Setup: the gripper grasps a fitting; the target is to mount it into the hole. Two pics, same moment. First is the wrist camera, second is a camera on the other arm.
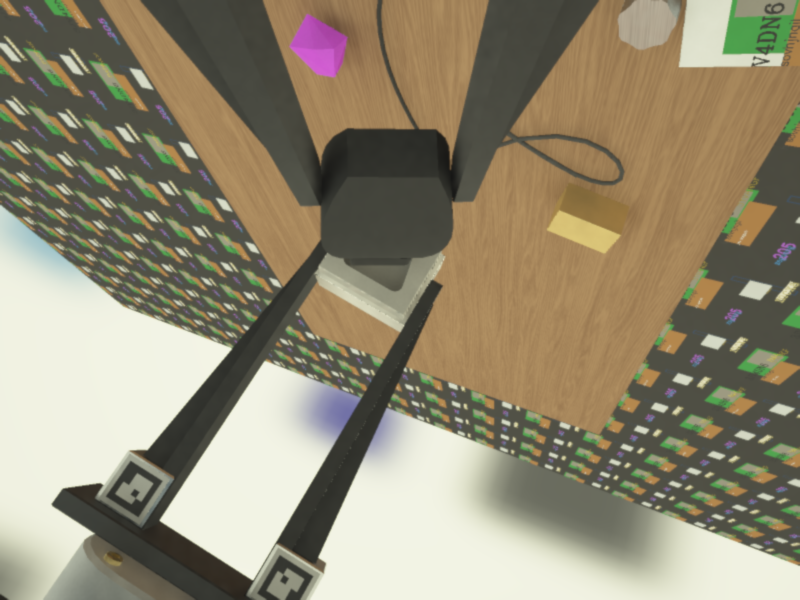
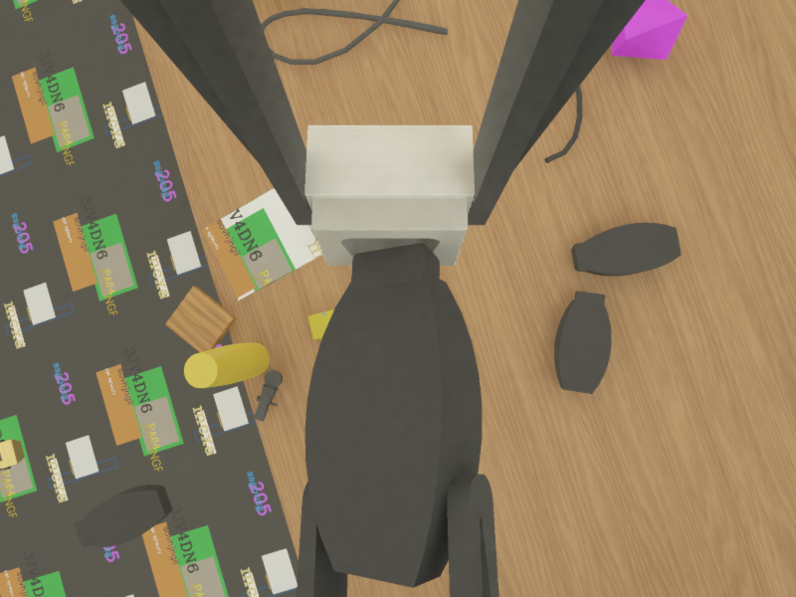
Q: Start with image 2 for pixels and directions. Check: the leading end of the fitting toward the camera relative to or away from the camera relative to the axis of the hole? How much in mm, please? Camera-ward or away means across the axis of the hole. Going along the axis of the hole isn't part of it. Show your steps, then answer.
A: Image 2: leading end at [400, 256], hole at [390, 249]
Image 1: leading end at [379, 247], hole at [380, 258]
Let g be the gap along the axis, d the offset away from image 2's camera, and s the offset to the right in image 2
s ≈ 2.3 mm
In image 2 it looks 1.6 mm out along the axis: 0.95 g + 0.32 d = 1.6
In image 1 it looks 3.9 mm out along the axis: 0.29 g + 0.83 d + 0.47 s = 3.9
Solving: g = 0.6 mm, d = 3.2 mm
Final answer: away, 3.2 mm
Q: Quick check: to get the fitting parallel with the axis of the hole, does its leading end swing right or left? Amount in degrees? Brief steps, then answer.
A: Leading end at [400, 256]
50 mm back along its center line: [391, 473]
If it were straight, that would be at [400, 473]
The difference has a component of 9.1 px left
At about 4.56 px/mm, that's 9.1 / 4.56 = 2.0 mm
Its back end leans asin(2.0 / 50) = 2° that way, so its leading end points right
Final answer: left, 2°
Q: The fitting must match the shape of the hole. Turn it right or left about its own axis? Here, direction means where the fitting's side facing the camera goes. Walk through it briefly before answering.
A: Across its leading end, its midline runs from [368, 261] to [434, 250]
Matched to the hole, that would run from [361, 254] to [439, 257]
So it's rolled about 32° left
Final answer: right
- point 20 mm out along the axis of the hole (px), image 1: [381, 239]
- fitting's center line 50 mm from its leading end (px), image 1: [387, 189]
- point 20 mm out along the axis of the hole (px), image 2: [390, 333]
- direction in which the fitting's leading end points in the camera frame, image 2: [0.04, -0.97, 0.24]
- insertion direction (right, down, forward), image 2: [0.00, -0.97, 0.24]
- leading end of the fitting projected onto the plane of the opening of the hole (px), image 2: [400, 254]
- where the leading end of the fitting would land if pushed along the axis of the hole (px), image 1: [379, 247]
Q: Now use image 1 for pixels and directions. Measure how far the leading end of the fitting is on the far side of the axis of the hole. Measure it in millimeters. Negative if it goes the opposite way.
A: +3.9
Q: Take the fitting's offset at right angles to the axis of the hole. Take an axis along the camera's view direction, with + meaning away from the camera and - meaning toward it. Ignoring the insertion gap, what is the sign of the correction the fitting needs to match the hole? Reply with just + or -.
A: -
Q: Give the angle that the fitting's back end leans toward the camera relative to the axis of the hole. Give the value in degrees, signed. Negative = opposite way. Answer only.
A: +1
